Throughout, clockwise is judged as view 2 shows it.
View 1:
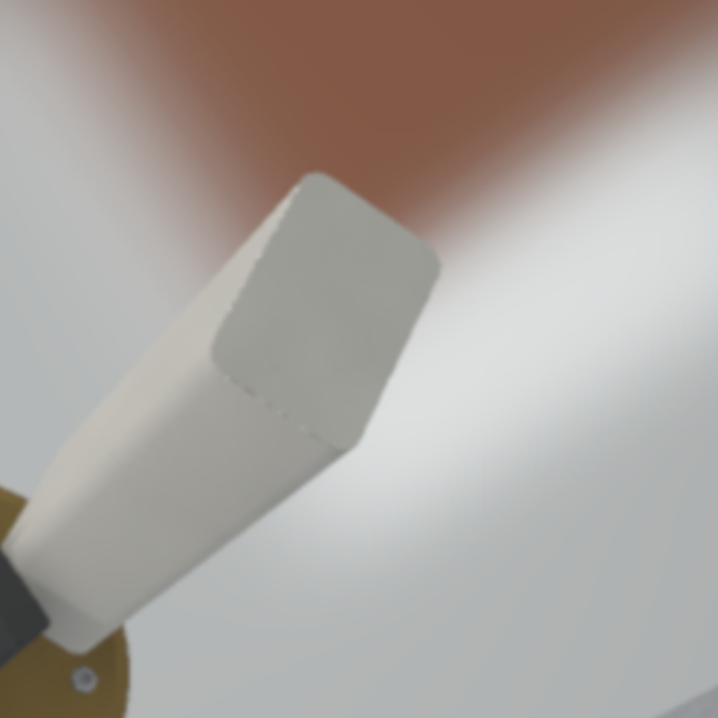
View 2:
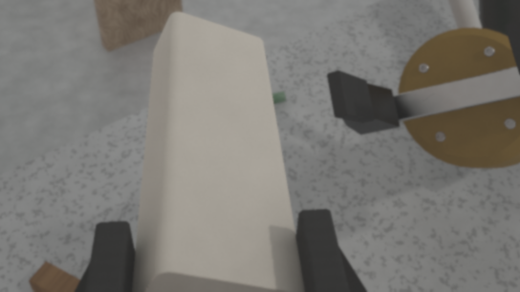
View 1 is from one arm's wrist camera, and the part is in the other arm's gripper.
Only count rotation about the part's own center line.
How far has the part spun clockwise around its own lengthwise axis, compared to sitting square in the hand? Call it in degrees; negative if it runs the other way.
24
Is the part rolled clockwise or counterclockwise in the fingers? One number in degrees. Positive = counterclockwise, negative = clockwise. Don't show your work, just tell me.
-24
